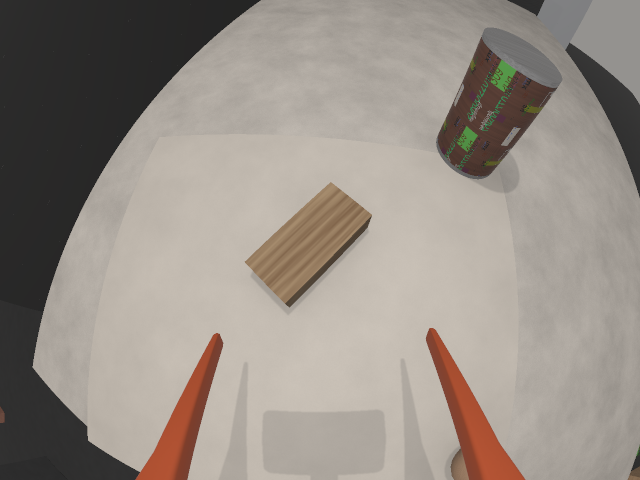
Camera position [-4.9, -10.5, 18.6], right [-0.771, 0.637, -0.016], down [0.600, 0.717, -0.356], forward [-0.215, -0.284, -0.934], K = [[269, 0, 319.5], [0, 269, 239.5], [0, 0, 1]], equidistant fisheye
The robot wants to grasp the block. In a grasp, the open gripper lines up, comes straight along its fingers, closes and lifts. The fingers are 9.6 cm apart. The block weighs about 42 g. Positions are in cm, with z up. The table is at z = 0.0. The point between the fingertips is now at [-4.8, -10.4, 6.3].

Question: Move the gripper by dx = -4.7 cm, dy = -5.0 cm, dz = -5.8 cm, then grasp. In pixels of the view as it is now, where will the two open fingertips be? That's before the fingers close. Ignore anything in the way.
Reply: [263, 243] and [395, 240]

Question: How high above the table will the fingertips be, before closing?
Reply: 0.6 cm

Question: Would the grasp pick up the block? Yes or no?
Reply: No

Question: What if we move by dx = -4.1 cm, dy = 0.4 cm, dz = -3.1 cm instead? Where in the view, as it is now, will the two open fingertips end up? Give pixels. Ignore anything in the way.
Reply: [299, 300] and [456, 292]

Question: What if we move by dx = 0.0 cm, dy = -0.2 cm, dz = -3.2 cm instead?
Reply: [239, 336] and [405, 332]
